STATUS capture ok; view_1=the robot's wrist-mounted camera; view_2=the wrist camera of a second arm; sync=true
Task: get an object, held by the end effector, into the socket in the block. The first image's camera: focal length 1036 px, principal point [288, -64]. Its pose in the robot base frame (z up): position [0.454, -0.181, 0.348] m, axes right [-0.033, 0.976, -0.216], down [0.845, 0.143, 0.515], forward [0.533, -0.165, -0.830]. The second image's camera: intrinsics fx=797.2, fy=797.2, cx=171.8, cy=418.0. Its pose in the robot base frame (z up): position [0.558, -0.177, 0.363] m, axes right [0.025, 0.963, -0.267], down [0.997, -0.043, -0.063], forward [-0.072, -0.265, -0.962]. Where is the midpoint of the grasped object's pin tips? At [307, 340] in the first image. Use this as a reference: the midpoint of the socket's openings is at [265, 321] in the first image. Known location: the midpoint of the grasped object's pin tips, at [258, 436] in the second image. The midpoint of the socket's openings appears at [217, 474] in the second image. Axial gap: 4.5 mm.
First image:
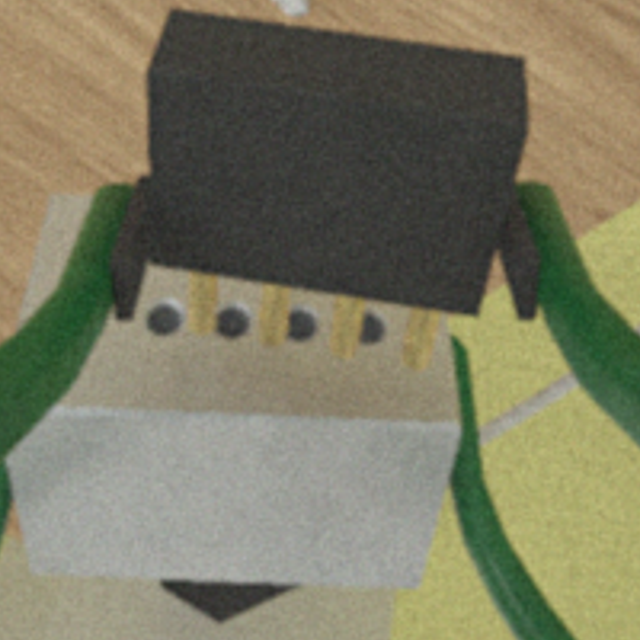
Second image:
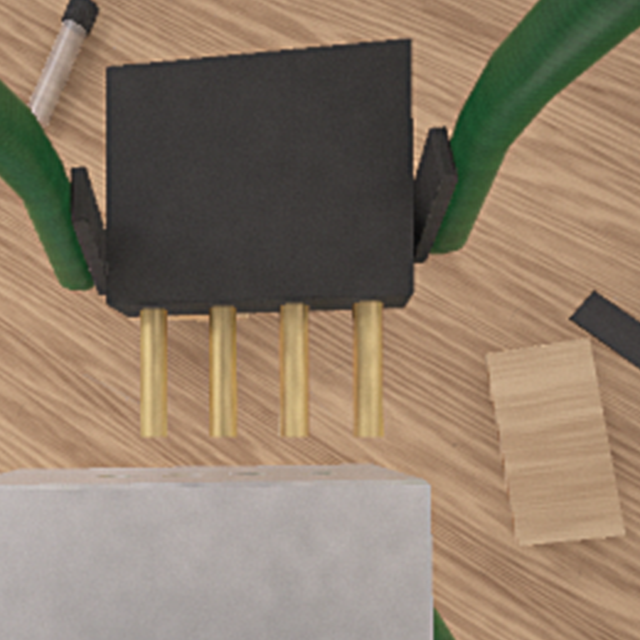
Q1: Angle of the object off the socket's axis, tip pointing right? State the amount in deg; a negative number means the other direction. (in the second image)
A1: -1
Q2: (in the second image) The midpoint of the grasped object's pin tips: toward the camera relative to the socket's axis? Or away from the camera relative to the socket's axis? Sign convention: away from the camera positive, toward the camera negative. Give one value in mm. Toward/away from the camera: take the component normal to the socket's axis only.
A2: -5.1
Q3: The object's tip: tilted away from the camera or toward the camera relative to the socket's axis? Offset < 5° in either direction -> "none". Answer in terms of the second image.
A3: none
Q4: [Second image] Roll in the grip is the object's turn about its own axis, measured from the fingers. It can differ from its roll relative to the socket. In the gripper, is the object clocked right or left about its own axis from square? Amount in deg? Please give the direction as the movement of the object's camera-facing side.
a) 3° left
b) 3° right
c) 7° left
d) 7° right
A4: c
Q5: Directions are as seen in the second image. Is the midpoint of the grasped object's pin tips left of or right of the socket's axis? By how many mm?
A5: right, 4.8 mm
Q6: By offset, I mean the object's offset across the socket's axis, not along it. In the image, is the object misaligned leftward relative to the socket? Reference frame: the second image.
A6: No
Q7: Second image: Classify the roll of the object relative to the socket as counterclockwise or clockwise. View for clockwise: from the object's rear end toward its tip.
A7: clockwise
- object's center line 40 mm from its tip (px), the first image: [339, 75]
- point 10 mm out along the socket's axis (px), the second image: [215, 390]
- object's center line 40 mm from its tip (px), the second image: [256, 83]
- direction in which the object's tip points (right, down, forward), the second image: [0.00, 1.00, -0.02]
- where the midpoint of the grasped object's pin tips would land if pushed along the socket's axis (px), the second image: [259, 477]
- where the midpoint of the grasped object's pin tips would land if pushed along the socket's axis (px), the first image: [305, 363]
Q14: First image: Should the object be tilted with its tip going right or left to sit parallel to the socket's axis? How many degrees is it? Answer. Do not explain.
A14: right, 1°
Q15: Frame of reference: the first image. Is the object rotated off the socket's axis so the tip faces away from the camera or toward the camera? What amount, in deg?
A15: toward, 1°
